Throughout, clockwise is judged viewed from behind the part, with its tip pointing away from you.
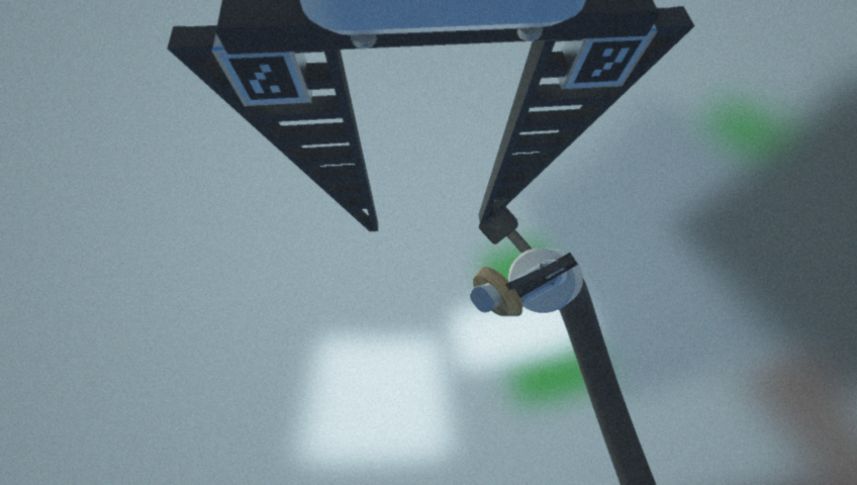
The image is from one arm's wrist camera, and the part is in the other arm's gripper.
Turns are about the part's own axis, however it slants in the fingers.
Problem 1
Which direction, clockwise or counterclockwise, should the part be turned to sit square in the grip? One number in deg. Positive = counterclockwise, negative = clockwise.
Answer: 9
